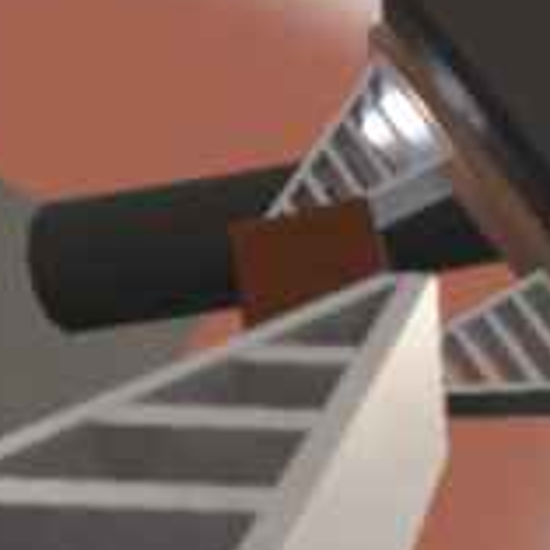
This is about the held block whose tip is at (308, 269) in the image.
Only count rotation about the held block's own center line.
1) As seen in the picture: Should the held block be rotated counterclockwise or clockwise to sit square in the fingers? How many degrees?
19° counterclockwise
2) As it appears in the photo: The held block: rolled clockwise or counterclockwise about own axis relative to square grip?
Clockwise
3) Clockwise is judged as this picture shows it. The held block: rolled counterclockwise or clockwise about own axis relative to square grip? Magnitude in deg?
19° clockwise
